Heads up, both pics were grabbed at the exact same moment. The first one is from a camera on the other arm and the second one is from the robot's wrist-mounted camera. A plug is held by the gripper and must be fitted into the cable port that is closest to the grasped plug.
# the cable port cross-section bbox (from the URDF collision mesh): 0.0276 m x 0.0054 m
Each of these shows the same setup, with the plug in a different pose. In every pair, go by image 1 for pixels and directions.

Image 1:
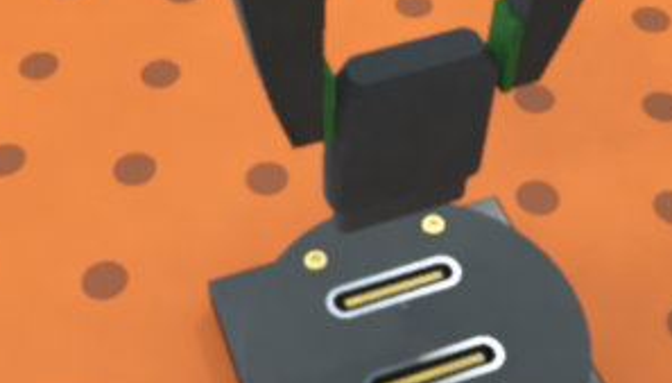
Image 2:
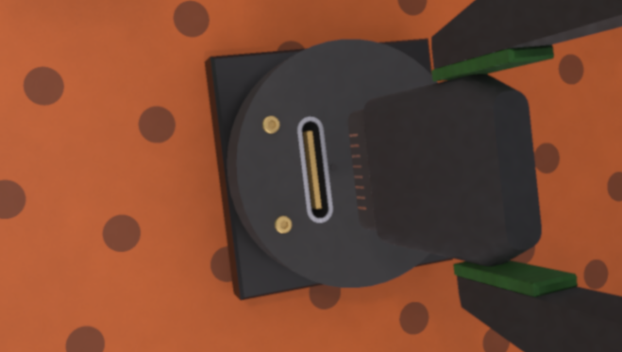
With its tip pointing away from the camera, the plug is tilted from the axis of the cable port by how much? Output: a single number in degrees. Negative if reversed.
+3

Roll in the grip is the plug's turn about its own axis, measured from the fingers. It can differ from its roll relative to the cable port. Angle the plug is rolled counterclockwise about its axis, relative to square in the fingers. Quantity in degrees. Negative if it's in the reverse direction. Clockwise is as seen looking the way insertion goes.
0

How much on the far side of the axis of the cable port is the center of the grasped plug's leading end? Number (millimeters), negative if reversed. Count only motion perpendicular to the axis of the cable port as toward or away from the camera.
+0.1
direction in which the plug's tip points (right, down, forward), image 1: [-0.01, 0.62, 0.79]

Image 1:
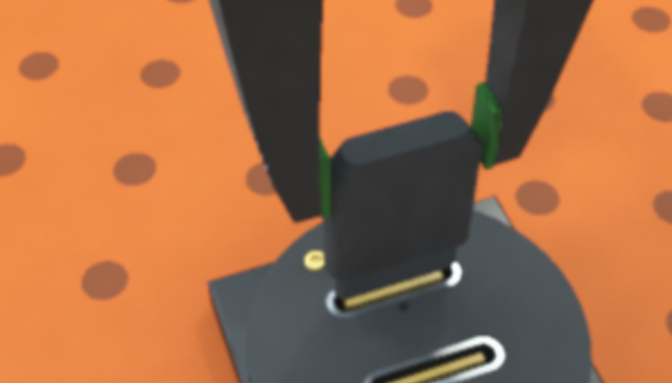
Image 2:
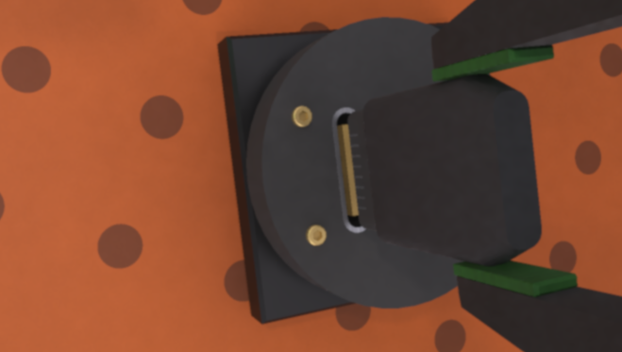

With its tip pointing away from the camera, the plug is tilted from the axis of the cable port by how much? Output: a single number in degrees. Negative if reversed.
0

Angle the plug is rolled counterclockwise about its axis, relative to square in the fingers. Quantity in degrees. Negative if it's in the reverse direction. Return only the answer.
0

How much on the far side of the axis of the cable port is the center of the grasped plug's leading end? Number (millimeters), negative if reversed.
0.0
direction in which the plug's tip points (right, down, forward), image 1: [0.00, 0.65, 0.76]

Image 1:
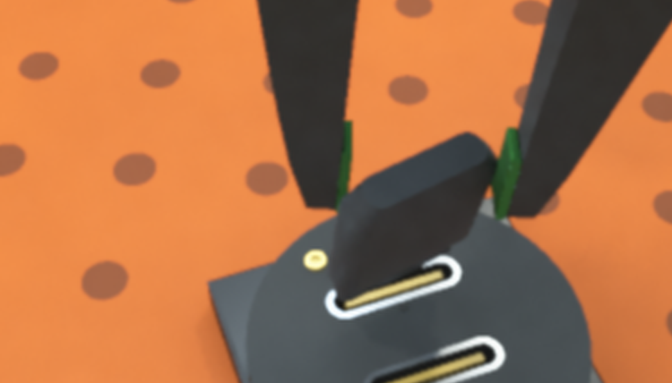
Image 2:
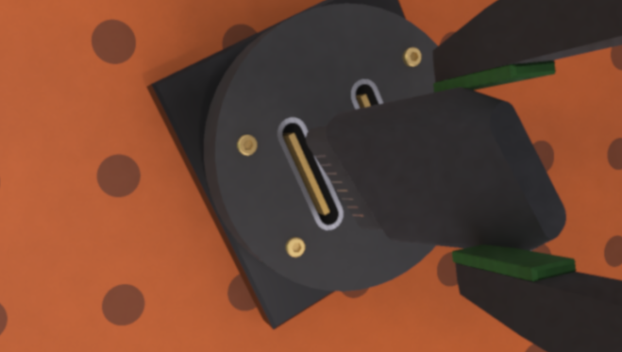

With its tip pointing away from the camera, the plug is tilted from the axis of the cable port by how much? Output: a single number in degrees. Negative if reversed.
+12

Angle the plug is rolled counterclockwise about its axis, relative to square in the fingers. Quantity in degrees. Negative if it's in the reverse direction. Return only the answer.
+30

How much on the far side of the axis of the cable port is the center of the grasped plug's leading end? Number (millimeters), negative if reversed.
-2.2
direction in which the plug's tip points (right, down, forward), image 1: [-0.08, 0.48, 0.87]
